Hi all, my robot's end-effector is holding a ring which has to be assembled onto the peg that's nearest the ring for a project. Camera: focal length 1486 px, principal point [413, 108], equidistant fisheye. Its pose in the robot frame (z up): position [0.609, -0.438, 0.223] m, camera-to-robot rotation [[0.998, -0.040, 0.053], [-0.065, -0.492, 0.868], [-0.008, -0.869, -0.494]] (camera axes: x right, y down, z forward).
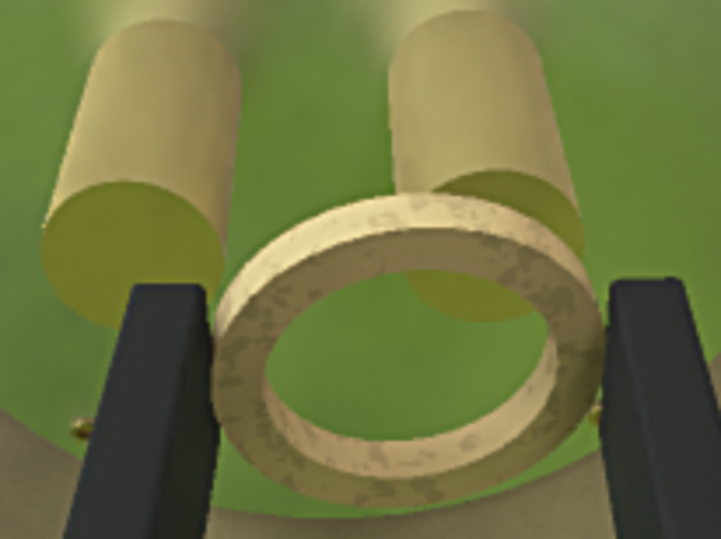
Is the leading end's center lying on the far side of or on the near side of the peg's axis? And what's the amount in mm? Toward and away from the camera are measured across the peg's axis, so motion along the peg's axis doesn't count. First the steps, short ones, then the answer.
Leading end at [405, 344], peg at [492, 248]
Gap along the axis ≈ 29.3 mm
Pushed straight on, it lands at [395, 199]
Its miss has a component of 59.5 px to the near side
Scale that way ≈ 6.47 px/mm
Offset = 59.5 / 6.47 = 9.2 mm
Answer: near side, 9.2 mm
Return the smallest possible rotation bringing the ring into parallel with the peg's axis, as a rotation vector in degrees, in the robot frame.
[-6, 0, -4]
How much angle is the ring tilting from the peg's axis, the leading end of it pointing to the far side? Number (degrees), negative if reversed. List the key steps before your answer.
If it were straight, the ring would be seen about 39° from end-on
It's seen about 45° from end-on
Its tail end leans 45 - 39 = 6° to the far side, so its leading end points to the near side
Answer: -6
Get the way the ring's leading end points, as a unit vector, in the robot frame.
[-0.06, 0.99, 0.10]
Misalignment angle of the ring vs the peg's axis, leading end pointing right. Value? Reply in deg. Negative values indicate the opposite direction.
-4
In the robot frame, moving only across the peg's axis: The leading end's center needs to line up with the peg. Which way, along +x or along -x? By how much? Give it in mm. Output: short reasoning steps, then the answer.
Move right ≈ 11.6 mm, along [1.00, -0.02, 0.10]
Move to the far side ≈ 9.2 mm, along [0.10, 0.00, -1.00]
x: 11.6 × 1.0 + 9.2 × 0.1 = 12.5 mm
Answer: +x, 12.5 mm
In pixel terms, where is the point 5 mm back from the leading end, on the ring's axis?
[410, 377]
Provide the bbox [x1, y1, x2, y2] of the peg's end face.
[400, 170, 584, 322]
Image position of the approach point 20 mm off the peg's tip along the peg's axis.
[507, 345]
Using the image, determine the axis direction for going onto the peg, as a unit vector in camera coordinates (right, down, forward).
[-0.05, -0.49, 0.87]
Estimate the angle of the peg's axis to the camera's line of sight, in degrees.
35°
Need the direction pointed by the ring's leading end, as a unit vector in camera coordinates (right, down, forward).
[-0.12, -0.58, 0.81]
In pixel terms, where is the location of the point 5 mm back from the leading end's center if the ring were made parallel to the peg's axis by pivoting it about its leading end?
[407, 373]
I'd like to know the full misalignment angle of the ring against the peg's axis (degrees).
7°
